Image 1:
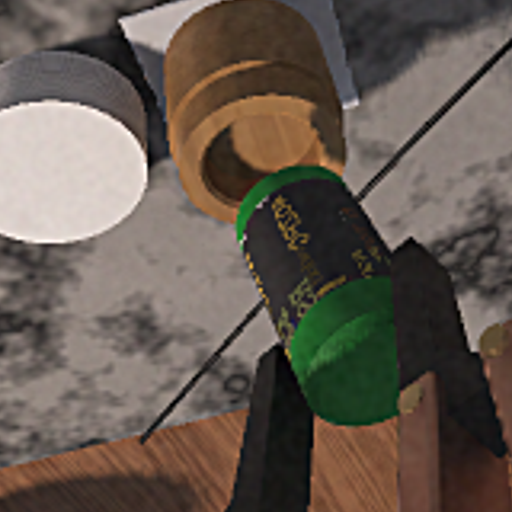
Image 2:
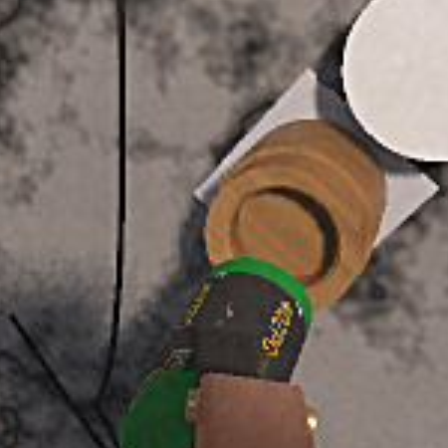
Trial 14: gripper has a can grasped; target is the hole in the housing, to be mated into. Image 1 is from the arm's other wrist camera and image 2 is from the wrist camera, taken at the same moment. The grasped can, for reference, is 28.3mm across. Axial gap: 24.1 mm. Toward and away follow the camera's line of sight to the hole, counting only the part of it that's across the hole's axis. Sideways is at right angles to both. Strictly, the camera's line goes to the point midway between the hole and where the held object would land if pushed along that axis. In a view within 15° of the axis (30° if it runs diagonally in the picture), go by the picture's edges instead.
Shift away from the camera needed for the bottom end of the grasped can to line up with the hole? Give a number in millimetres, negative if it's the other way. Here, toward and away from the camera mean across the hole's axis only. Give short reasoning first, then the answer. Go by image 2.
Image 2: leading end at x=258, y=300, hole at x=280, y=242
Image 1: leading end at x=292, y=211, hole at x=264, y=163
Let g be the gap along the axis, d the offset away from image 2's camera, and s the offset to the right in image 2
s ≈ 2.8 mm
In image 2 it looks 15.1 mm out along the axis: 0.43 g + 0.9 d - 0.01 s = 15.1
In image 1 it looks 12.4 mm out along the axis: 0.66 g - 0.26 d - 0.71 s = 12.4
Solving: g = 23.9 mm, d = 5.4 mm
So: -5.4
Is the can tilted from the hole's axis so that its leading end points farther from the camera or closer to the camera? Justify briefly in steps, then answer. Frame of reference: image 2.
Leading end at x=258, y=300
30 mm back along its center line: x=219, y=381
If it were straight, that would be at x=224, y=359
The difference has a component of 22.4 px farther from the camera
At about 3.82 px/mm, that's 22.4 / 3.82 = 5.9 mm
Its back end leans asin(5.9 / 30) = 11° that way, so its leading end points closer to the camera
So: Closer
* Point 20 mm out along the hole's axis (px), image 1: x=275, y=217
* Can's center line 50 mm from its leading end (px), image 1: x=372, y=360
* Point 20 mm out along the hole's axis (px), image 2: x=262, y=271
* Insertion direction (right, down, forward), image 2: [0.30, -0.30, 0.91]
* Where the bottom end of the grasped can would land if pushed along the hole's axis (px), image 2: x=280, y=262
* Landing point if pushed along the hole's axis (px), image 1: x=277, y=147
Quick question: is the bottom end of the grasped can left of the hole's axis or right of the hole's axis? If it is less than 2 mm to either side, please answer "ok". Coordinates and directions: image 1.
Right
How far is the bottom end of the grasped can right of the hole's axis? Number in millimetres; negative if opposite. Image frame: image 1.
+4.1
